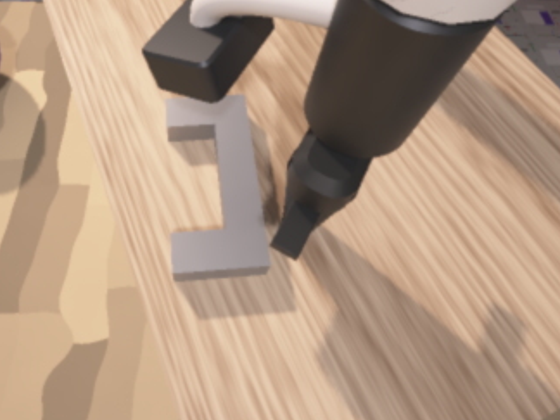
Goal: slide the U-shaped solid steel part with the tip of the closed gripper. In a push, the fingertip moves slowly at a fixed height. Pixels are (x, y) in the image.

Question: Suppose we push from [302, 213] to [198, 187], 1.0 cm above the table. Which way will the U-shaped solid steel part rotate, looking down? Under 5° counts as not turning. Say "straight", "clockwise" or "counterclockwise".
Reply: clockwise

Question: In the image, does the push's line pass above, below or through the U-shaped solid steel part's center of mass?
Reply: Below it

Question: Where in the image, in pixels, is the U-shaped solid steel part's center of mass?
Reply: [222, 179]

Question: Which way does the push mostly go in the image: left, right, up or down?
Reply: left
